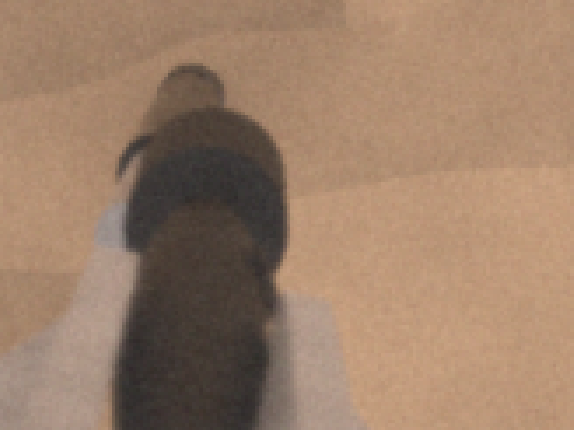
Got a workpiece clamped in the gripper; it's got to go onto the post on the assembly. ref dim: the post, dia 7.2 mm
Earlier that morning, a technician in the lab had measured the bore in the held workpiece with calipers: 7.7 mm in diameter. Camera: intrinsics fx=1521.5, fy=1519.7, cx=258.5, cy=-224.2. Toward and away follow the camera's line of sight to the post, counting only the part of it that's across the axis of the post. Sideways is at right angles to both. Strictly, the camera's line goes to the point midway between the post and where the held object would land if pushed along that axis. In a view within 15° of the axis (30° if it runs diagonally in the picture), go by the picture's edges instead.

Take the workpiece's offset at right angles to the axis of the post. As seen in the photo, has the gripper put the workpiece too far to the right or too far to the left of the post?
It has put it too far to the right.
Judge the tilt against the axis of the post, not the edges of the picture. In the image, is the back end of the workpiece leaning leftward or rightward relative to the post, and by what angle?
Rightward, 3°
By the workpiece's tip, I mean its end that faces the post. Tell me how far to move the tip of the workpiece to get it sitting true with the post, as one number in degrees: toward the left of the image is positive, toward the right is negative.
-3°
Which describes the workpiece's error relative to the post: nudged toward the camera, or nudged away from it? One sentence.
It's nudged toward the camera.
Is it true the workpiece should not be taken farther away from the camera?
No
